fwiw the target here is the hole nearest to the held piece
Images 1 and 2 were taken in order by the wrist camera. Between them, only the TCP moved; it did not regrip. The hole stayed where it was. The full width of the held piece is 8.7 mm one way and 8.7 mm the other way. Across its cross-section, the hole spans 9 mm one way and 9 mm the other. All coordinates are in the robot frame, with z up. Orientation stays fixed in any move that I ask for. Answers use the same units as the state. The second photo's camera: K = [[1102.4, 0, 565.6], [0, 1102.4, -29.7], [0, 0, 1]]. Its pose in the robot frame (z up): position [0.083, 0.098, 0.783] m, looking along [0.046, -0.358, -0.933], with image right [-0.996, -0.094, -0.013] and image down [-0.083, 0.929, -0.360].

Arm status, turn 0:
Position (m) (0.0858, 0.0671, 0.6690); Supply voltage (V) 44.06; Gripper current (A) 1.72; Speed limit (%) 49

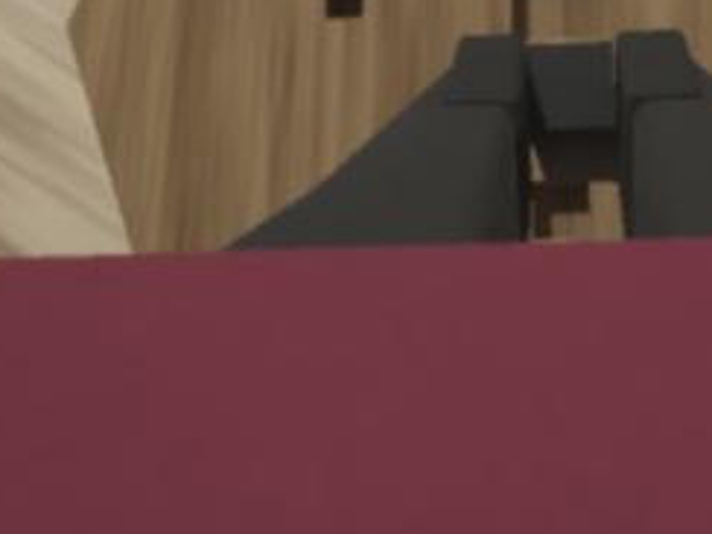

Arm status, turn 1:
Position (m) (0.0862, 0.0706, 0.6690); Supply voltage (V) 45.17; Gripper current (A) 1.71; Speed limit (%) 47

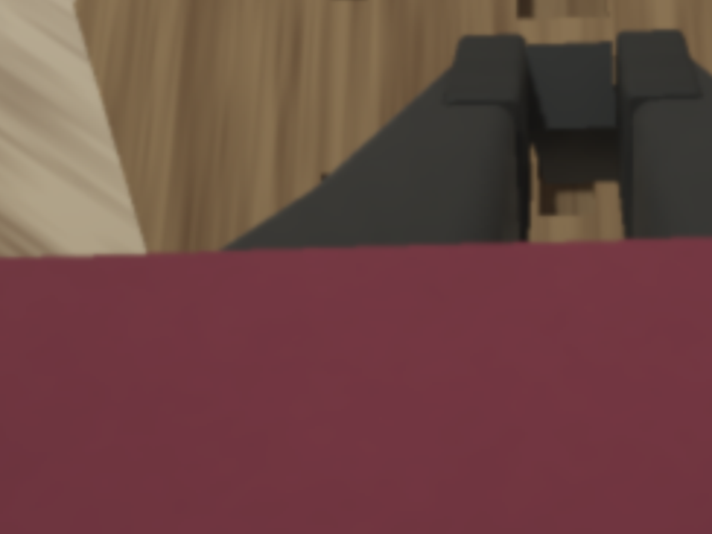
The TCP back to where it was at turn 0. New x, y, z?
(0.0858, 0.0671, 0.6690)
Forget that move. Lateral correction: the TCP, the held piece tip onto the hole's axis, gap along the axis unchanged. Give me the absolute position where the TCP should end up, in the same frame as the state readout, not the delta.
(0.0888, 0.0681, 0.6690)
